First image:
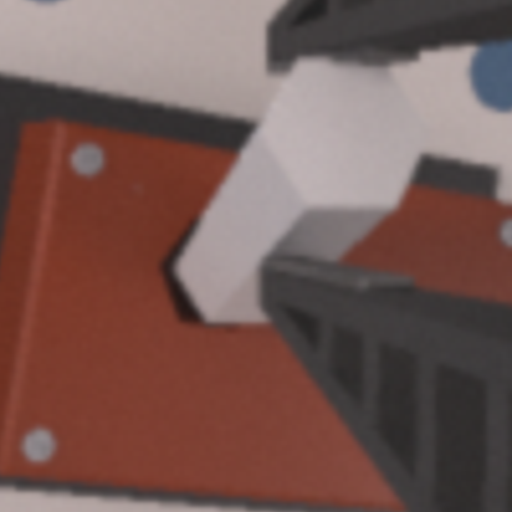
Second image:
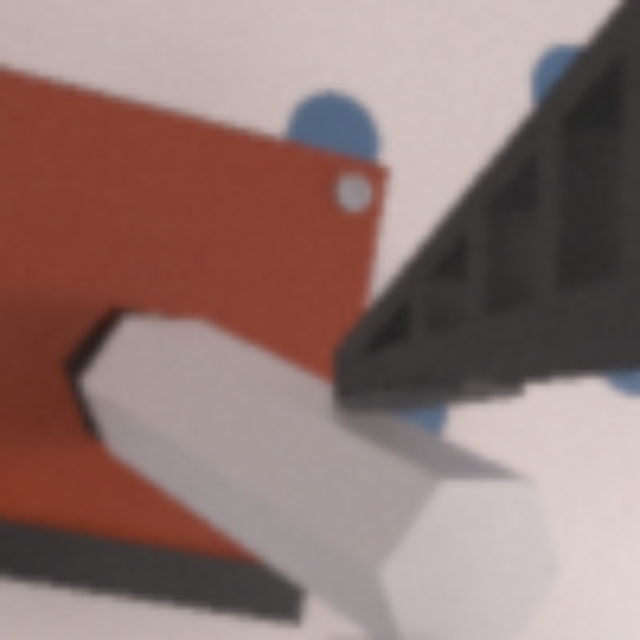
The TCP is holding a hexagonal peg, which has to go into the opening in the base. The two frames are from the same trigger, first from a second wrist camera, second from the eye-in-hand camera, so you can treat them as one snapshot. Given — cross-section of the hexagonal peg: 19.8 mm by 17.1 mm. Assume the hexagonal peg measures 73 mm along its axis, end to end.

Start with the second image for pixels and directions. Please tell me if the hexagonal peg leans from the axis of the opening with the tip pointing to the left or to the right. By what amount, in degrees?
9 deg left

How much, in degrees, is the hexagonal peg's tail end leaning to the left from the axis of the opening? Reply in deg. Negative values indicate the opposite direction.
-9

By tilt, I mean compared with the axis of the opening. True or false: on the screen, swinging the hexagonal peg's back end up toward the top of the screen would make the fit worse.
False

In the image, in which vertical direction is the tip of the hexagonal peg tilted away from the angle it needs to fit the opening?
Up

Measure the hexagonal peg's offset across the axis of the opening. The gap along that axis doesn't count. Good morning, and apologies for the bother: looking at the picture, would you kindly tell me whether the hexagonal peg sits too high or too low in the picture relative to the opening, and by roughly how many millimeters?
Too low, by 1.5 mm

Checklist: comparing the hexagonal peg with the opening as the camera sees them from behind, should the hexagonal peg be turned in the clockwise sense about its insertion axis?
Yes

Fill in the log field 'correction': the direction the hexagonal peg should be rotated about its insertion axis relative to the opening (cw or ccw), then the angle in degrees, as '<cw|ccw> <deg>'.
cw 8
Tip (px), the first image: [236, 269]
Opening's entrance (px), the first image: [216, 273]
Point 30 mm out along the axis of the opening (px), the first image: [281, 290]
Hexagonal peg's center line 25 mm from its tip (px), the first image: [265, 232]
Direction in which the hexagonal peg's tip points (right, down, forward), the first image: [-0.18, 0.32, 0.93]
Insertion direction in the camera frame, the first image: [-0.34, 0.03, 0.94]
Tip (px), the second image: [154, 385]
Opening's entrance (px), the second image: [138, 378]
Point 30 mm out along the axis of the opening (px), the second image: [202, 360]
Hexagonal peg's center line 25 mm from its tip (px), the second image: [241, 436]
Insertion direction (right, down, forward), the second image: [-0.34, 0.03, 0.94]

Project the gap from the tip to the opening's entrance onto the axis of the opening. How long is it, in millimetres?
Can't tell exactly from this far: roughly 0 to 17 mm. A closer look would settle it.
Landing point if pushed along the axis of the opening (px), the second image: [136, 390]
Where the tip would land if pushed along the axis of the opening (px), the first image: [217, 264]
